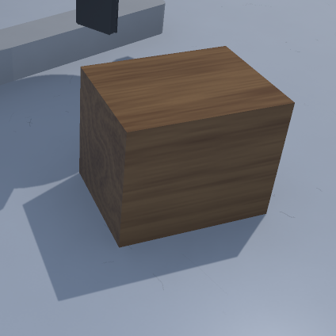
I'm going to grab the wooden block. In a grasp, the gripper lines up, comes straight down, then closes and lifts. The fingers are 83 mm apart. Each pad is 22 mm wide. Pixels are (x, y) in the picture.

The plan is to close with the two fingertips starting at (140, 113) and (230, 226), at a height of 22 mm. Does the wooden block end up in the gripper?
Yes
